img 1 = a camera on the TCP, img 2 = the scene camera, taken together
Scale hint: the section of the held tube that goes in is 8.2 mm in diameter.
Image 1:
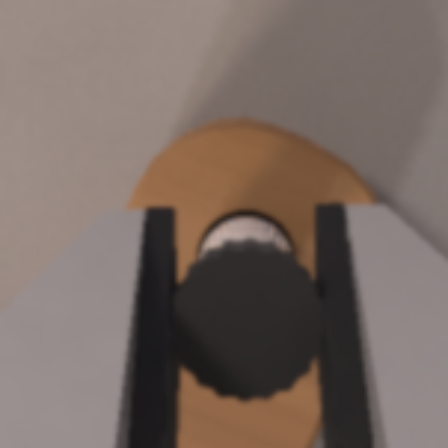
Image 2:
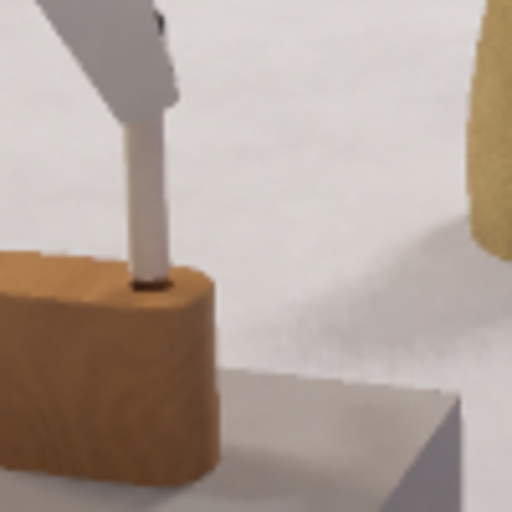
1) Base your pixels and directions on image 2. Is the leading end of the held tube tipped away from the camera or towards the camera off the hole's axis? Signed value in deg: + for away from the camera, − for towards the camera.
0
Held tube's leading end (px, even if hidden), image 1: [246, 263]
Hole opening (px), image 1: [246, 259]
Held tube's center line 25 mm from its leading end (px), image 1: [246, 287]
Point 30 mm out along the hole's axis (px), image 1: [246, 288]
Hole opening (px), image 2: [151, 284]
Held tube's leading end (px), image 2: [150, 273]
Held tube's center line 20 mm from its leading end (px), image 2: [145, 177]
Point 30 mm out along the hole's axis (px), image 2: [145, 140]
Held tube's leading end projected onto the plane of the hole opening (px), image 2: [150, 284]
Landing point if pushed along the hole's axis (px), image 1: [246, 261]
